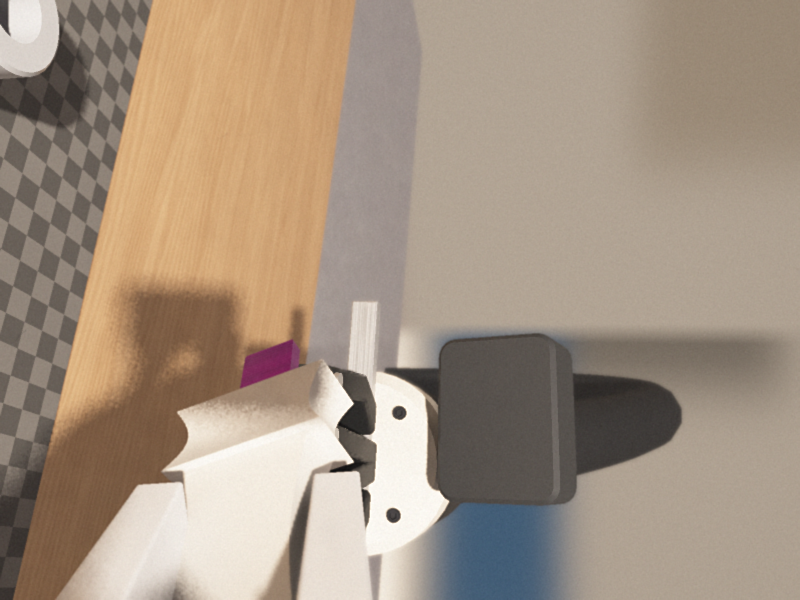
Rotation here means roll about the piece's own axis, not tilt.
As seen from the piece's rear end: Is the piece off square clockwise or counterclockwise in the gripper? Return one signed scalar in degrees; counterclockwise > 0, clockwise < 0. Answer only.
22
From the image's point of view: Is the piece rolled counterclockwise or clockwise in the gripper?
counterclockwise
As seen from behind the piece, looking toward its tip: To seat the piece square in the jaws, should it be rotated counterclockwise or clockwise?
clockwise
